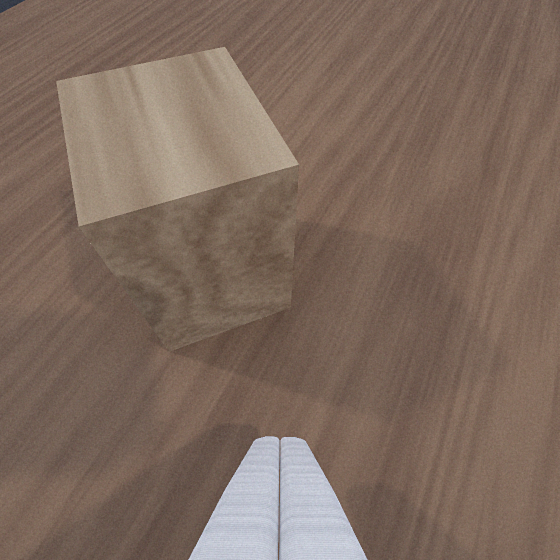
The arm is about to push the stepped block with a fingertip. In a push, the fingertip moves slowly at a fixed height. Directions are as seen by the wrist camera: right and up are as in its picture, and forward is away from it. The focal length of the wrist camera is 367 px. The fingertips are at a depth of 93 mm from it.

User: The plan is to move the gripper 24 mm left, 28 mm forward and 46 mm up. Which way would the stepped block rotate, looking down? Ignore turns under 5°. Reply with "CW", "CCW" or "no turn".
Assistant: no turn

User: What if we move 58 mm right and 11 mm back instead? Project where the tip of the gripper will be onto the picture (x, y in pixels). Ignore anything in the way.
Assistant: [541, 467]

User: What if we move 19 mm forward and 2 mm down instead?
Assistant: [279, 423]

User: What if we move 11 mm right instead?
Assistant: [322, 444]
